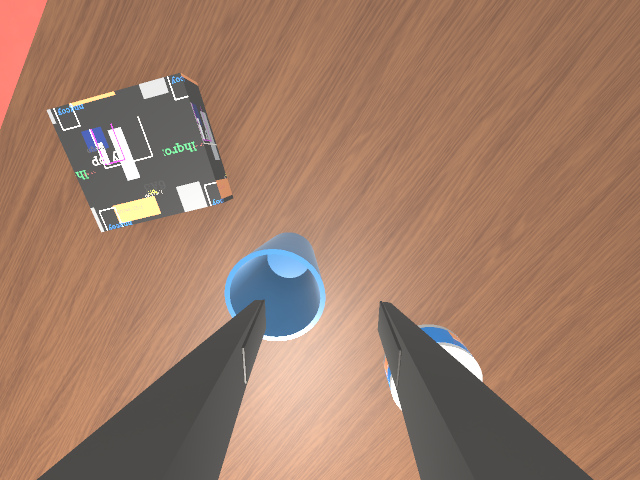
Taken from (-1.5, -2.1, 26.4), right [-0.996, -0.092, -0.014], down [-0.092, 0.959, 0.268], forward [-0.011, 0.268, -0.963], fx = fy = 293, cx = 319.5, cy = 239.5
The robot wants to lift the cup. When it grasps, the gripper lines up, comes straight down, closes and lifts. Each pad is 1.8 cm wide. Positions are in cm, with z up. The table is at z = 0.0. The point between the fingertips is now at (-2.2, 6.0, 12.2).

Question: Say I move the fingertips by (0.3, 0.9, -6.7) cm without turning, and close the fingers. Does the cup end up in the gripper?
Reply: Yes.
